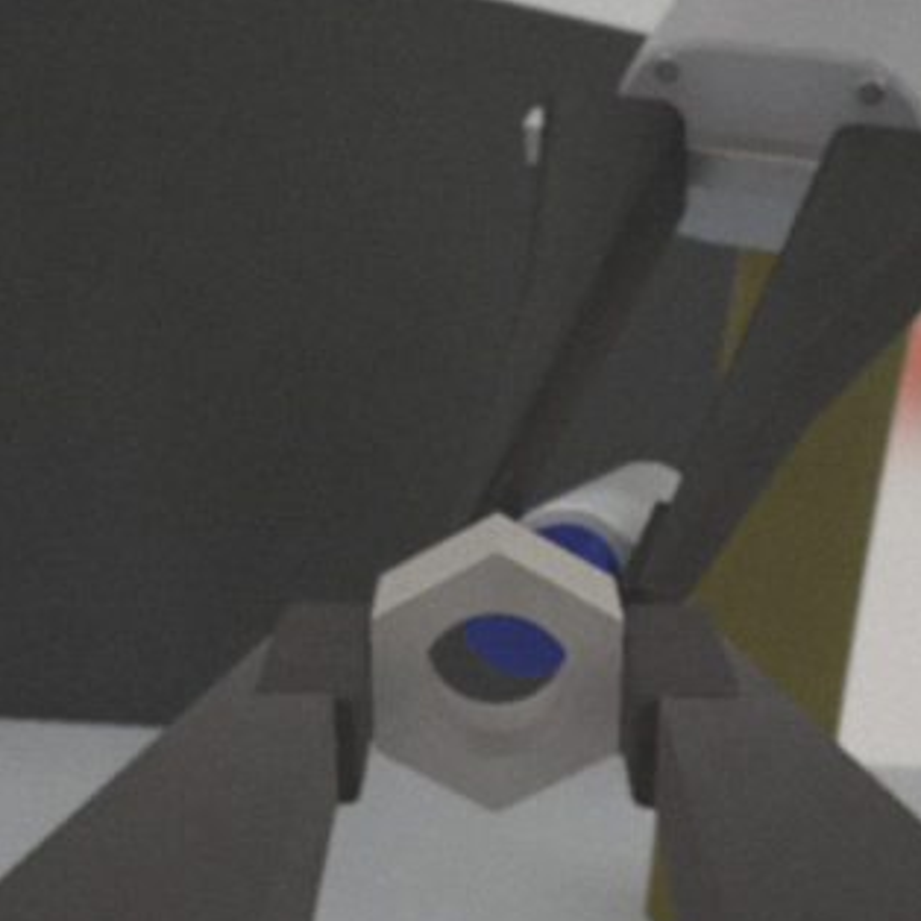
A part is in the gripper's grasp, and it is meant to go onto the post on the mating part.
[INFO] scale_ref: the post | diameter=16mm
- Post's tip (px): x=521, y=612
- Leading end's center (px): x=496, y=638
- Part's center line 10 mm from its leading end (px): x=496, y=673
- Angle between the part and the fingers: 0°
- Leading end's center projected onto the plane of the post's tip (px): x=516, y=623
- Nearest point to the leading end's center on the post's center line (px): x=502, y=627

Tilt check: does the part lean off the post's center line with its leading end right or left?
Left

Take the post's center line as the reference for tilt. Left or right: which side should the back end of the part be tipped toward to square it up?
Left

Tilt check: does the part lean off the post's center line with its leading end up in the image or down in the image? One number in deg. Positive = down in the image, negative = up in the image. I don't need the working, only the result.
-10

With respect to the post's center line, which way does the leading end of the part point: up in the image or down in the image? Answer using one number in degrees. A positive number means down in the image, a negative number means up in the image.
-10

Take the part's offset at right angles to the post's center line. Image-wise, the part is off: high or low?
Low
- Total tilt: 17°
